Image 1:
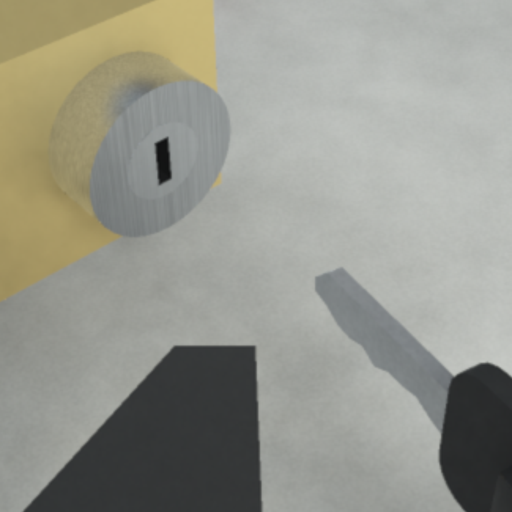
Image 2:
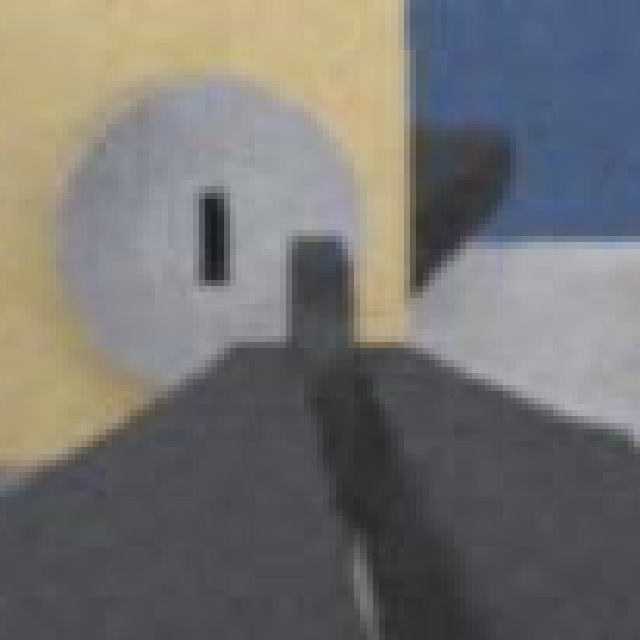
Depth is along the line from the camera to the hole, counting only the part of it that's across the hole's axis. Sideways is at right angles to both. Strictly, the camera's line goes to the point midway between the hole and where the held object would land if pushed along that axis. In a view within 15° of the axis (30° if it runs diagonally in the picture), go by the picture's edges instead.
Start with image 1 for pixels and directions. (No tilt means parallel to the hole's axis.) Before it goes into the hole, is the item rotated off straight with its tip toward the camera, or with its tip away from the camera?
It's rotated with its tip away from the camera.

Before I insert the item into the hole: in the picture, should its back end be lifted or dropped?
Lifted

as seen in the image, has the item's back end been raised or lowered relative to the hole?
it's been lowered.
